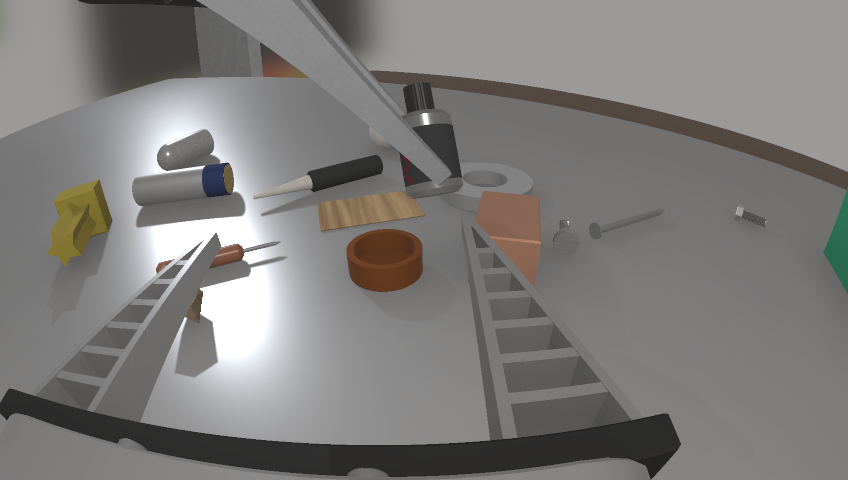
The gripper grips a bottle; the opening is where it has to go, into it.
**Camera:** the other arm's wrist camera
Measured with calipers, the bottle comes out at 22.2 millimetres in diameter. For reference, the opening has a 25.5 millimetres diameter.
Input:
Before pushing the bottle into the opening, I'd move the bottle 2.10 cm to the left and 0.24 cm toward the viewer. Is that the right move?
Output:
No. Swing the bottle's rear end 7.9° to the right and 26.7° toward the viewer, pivoting on its lower end. Then make that move, and guide it straight in.
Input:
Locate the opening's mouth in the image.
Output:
(384, 247)
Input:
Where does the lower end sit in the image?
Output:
(435, 194)
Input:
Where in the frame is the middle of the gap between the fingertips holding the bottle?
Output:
(436, 163)
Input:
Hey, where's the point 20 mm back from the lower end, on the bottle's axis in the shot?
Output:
(426, 144)
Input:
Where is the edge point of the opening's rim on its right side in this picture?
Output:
(415, 246)
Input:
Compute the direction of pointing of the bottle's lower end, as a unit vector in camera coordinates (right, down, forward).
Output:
[0.17, 0.98, 0.07]
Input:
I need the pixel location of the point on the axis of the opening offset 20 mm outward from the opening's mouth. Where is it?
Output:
(381, 202)
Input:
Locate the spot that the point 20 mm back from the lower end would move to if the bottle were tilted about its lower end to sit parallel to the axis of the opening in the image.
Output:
(435, 145)
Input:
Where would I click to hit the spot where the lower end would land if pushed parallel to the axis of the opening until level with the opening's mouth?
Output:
(435, 242)
